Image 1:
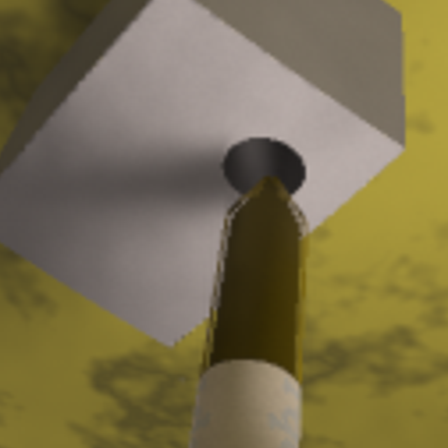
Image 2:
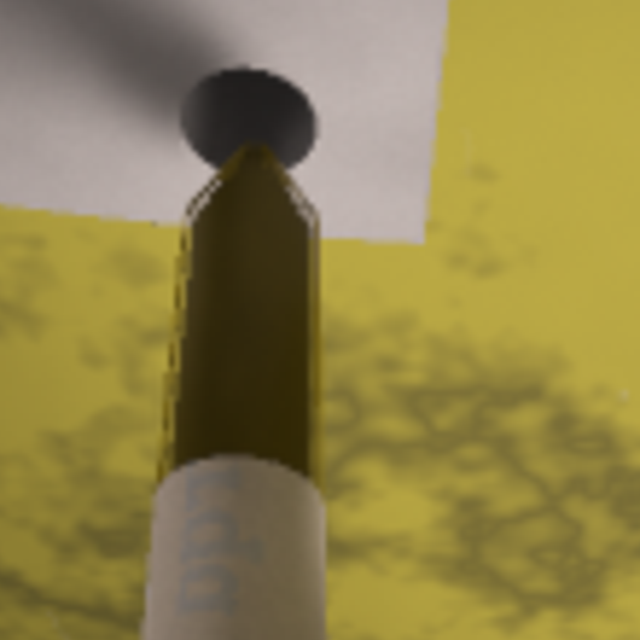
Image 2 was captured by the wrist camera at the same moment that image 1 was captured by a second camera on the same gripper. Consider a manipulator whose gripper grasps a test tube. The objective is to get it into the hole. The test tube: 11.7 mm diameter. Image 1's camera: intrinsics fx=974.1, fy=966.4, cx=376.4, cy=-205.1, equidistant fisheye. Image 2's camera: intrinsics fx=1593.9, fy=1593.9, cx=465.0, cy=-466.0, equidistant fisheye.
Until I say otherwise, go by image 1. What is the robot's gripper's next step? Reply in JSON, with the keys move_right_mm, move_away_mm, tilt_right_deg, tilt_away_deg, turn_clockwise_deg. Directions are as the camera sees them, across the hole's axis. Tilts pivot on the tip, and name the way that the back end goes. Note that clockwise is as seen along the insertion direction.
{"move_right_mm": -1.3, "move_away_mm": 0.3, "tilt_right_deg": -2, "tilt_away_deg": 2, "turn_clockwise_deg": 0}
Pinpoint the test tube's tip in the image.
(270, 182)
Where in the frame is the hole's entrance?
(264, 170)
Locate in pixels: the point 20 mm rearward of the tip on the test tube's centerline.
(261, 270)
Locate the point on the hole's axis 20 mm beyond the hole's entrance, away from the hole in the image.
(248, 257)
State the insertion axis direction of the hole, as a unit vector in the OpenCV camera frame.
[0.01, -0.28, 0.96]
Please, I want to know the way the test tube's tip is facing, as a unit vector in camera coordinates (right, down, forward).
[-0.03, -0.25, 0.97]
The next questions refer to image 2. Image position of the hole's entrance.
(248, 124)
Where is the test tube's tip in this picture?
(255, 153)
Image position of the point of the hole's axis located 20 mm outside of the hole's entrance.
(228, 265)
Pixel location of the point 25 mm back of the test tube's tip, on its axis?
(246, 345)
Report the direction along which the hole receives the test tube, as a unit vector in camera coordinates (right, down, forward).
[-0.03, -0.26, 0.96]
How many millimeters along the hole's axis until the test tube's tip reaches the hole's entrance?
3 mm
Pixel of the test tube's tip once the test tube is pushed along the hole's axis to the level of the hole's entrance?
(258, 133)
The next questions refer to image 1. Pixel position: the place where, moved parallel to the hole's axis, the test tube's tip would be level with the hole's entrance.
(272, 170)
